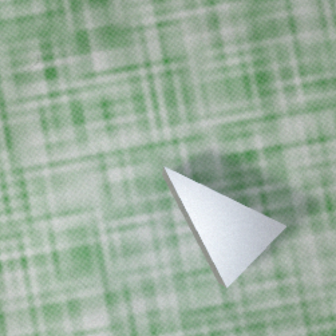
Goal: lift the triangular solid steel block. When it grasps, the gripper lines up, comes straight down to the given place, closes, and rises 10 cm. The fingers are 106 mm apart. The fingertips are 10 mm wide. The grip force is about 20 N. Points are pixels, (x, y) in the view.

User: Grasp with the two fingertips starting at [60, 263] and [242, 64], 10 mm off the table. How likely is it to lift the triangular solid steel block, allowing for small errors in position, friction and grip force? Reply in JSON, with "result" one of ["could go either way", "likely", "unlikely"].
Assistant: {"result": "could go either way"}
